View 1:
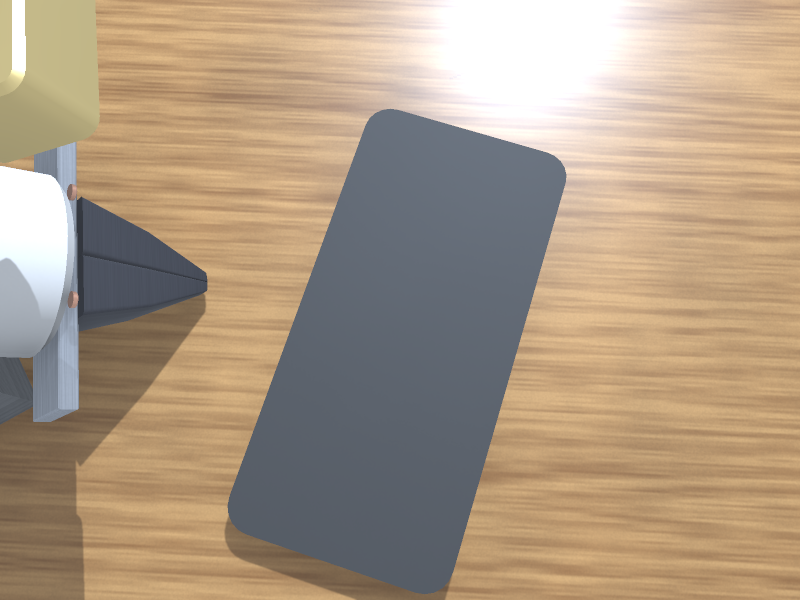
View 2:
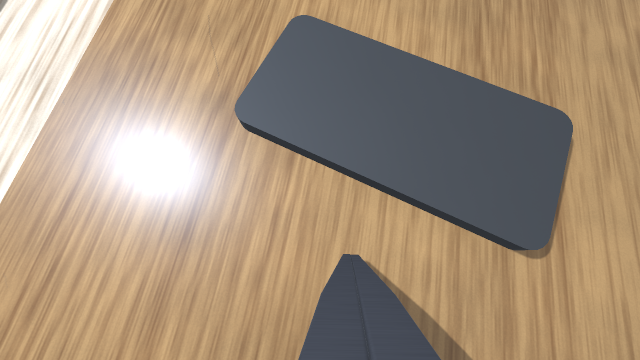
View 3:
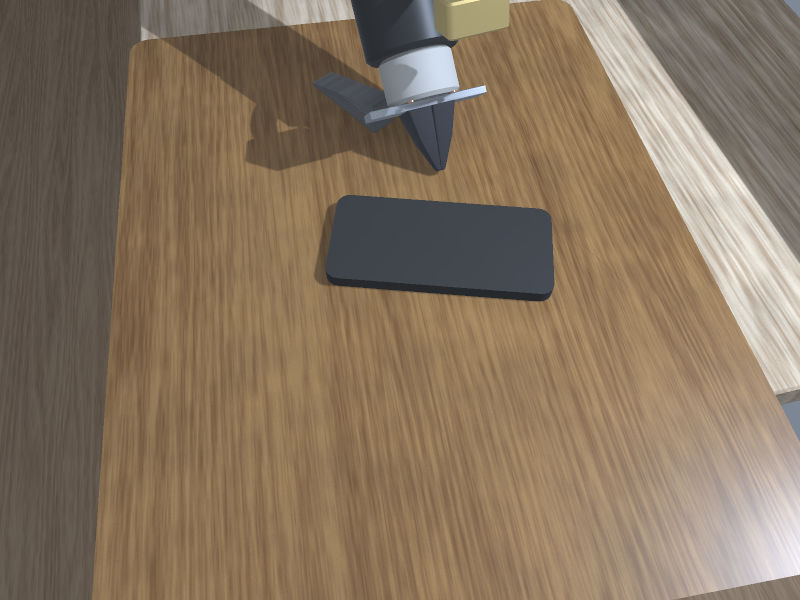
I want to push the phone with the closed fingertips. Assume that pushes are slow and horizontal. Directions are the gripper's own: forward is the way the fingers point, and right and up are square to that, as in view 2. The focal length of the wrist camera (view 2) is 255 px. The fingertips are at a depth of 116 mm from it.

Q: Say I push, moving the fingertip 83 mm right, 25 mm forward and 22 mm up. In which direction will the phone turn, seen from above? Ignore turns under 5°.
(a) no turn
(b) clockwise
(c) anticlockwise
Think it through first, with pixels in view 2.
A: The push goes from (349, 257) to (517, 190).
In view 2, it goes mostly right.
The center of mass is at (399, 120).
The push's line passes below the center of mass.
Pushing right, below the center of mass, turns it counterclockwise.
Answer: c
